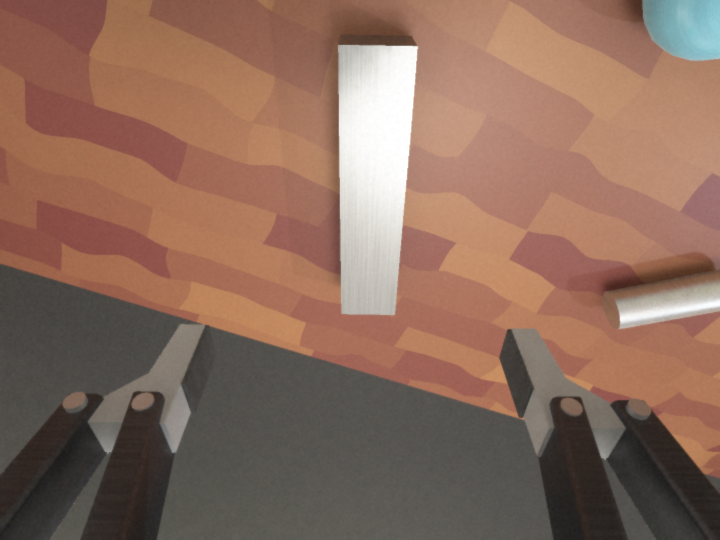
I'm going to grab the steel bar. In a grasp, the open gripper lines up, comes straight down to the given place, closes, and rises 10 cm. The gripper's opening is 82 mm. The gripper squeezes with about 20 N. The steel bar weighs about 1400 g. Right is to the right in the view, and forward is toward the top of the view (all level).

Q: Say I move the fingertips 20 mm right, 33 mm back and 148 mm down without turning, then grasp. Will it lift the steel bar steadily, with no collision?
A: Yes.

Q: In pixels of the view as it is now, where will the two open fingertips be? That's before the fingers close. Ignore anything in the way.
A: (325, 200) and (462, 202)

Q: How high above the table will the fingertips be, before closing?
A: 20 mm
